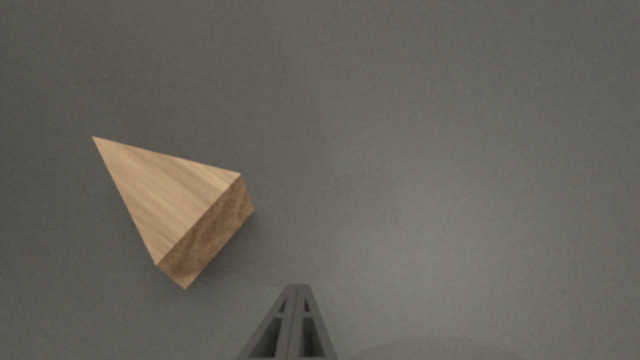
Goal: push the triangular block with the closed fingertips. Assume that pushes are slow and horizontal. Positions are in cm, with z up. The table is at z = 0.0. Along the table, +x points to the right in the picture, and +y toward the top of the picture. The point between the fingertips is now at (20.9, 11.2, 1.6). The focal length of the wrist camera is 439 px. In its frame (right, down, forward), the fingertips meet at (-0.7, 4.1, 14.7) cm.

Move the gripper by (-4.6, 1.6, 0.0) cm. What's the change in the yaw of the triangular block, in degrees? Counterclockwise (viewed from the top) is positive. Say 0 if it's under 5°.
-21
